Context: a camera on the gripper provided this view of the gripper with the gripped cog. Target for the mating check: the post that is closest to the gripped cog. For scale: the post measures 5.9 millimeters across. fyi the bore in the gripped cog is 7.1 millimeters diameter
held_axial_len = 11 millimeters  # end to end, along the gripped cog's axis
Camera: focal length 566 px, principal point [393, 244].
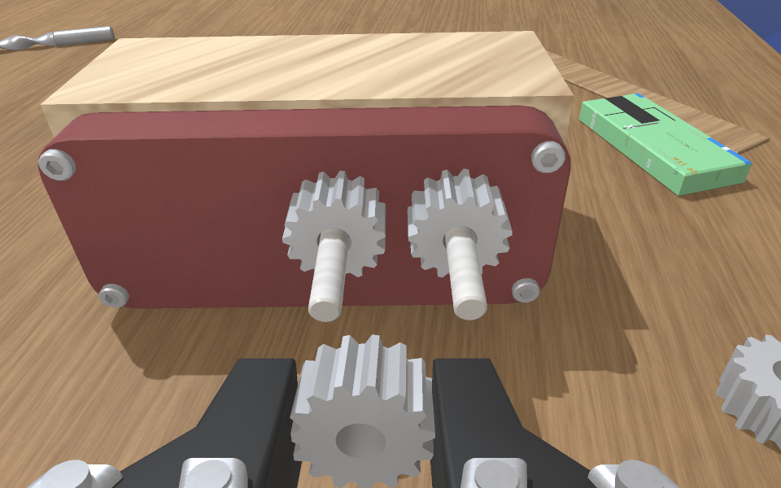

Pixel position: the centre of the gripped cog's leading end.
[366, 387]

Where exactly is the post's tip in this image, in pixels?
[324, 311]

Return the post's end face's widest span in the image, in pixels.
29 px

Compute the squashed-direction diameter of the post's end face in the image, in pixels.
20 px

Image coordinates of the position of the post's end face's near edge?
[325, 301]

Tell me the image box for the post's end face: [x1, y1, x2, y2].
[310, 301, 338, 321]

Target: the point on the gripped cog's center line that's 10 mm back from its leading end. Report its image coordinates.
[361, 437]

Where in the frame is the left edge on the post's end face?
[310, 310]

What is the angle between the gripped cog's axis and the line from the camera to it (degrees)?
44°

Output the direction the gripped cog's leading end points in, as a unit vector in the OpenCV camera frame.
[0.03, -0.49, 0.87]

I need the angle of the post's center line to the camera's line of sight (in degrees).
45°

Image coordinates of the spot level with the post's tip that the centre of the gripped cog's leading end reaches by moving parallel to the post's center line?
[369, 319]

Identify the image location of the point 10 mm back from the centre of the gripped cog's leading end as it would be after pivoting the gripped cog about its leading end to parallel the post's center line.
[363, 444]

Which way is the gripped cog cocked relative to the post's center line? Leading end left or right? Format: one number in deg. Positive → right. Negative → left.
3

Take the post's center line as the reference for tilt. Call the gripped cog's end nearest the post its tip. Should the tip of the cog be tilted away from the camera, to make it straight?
No

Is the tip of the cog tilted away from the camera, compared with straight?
Yes

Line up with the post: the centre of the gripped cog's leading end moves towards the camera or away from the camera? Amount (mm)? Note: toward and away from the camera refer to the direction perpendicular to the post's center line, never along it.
towards, 1 mm
